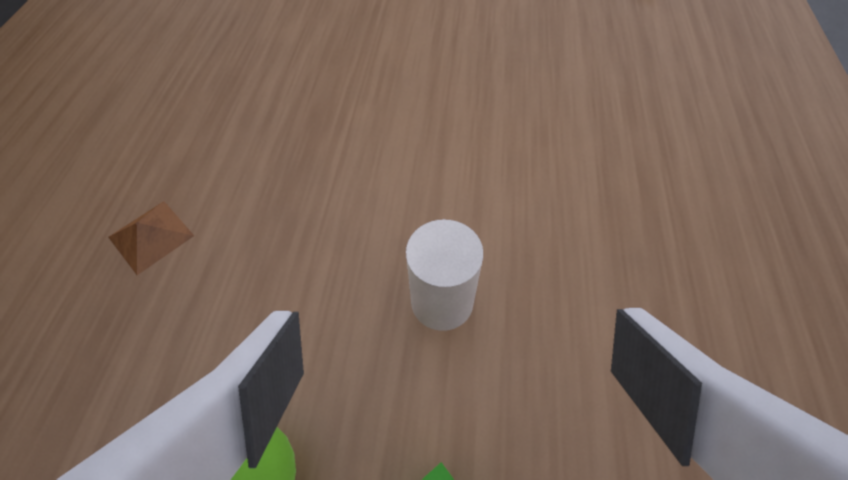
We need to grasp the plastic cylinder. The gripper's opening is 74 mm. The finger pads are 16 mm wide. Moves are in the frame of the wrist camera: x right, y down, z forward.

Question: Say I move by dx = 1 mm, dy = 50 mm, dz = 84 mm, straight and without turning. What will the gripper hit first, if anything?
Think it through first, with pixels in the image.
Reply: Path of the gripper's tip: (456, 341) to (445, 415)
Height above the table: 93 mm to -5 mm
After 87 mm, a finger hits the table at (543, 427).
Answer: The table

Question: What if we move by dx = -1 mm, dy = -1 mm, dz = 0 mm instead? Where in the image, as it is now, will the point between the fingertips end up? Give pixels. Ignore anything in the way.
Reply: (451, 339)

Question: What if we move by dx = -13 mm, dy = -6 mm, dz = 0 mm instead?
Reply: (403, 315)

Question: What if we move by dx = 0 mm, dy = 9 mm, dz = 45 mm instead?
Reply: (447, 336)

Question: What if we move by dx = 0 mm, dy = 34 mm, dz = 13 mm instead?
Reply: (453, 459)

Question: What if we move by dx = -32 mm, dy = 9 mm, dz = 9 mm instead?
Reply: (331, 366)

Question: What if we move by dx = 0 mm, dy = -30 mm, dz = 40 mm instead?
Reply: (447, 221)

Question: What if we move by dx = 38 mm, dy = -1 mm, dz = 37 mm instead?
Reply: (565, 311)

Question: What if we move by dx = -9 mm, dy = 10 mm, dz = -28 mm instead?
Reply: (415, 437)
